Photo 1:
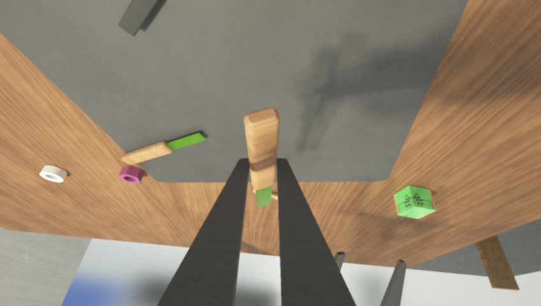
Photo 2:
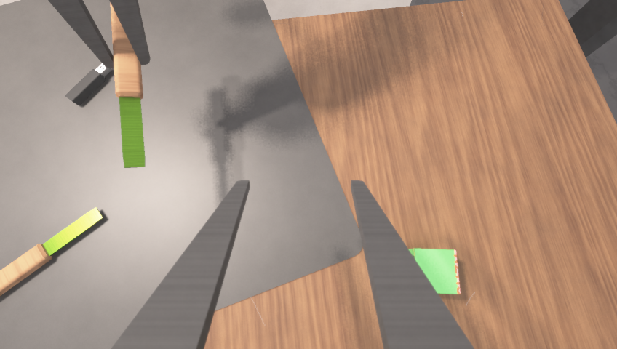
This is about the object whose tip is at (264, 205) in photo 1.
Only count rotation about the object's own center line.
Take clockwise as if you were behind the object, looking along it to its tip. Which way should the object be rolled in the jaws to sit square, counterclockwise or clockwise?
clockwise
